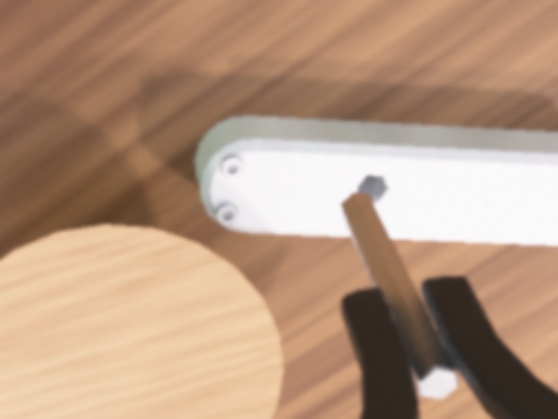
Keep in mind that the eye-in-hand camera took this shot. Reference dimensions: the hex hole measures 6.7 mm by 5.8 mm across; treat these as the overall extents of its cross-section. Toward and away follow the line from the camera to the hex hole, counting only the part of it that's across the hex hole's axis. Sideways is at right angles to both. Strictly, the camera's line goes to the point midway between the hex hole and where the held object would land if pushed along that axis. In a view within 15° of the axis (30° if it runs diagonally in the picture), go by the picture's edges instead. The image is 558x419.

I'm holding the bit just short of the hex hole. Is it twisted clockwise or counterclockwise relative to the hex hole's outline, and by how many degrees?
Clockwise, 10 degrees.

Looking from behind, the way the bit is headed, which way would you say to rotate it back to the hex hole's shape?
Counterclockwise.

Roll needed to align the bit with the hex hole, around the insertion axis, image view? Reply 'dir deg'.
ccw 10

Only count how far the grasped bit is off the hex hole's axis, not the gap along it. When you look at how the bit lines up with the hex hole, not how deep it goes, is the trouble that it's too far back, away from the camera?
No

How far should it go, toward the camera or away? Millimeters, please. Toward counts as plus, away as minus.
-13 mm

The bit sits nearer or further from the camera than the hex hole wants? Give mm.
Nearer, 13 mm.

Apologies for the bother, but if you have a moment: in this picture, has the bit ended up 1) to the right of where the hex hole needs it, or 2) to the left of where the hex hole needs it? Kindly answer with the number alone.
2

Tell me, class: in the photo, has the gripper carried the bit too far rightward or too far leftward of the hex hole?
It has carried it too far leftward.

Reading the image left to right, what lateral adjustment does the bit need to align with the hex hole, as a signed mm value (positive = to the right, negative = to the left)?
+4 mm

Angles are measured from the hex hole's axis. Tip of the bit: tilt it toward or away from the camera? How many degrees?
Away, 6°
